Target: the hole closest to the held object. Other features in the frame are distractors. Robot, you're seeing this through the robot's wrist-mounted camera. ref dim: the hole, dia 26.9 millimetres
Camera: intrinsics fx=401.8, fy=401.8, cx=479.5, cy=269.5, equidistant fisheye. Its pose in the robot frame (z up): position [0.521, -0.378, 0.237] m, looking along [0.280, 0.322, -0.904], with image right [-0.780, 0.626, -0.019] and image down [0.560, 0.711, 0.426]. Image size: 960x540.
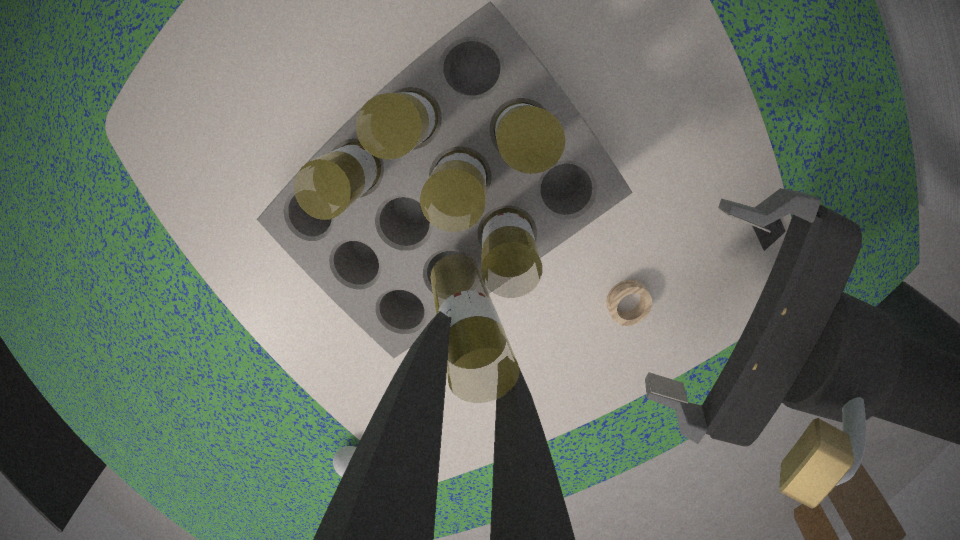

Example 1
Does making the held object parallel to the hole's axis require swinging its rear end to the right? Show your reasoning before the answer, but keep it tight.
Leading end at (455,275)
50 mm back along its center line: (470,329)
If it were straight, that would be at (446,329)
The difference has a component of 23.9 px to the right
At about 2.43 px/mm, that's 23.9 / 2.43 = 9.8 mm
Its rear end leans asin(9.8 / 50) = 11° that way, so its leading end points to the left
Answer: no
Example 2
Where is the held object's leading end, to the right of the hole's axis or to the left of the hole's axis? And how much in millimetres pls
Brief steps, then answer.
Leading end at (455,275), hole at (451,275)
Gap along the axis ≈ 7.3 mm
Pushed straight in, it lands at (456,269)
Its miss has a component of 3.9 px to the right
Scale that way ≈ 1.86 px/mm
Offset = 3.9 / 1.86 = 2.1 mm
Answer: right, 2.1 mm
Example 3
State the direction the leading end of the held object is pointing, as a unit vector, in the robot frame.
[0.15, -0.13, -0.98]
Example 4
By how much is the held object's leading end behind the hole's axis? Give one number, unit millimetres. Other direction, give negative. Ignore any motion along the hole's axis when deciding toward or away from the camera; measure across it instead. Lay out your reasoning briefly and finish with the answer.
Leading end at (455,275), hole at (451,275)
Gap along the axis ≈ 7.3 mm
Pushed straight in, it lands at (456,269)
Its miss has a component of 6.3 px toward the viewer
Scale that way ≈ 1.67 px/mm
Offset = 6.3 / 1.67 = 3.8 mm
Answer: -3.8
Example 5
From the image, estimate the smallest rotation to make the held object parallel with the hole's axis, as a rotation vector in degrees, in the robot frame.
[8, 9, 0]
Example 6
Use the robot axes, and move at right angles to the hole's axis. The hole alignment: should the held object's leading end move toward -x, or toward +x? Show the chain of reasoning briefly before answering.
Move to the right ≈ -2.1 mm, along [-0.65, 0.76, 0.00]
Move away from the viewer ≈ 3.8 mm, along [0.76, 0.65, 0.00]
x: -2.1 × -0.65 + 3.8 × 0.76 = 4.3 mm
Answer: +x
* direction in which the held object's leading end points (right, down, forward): [-0.18, -0.43, 0.89]
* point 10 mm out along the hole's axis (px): (449,283)
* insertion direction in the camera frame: [0.02, -0.43, 0.90]
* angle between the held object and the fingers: 11 deg
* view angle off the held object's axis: 27 deg
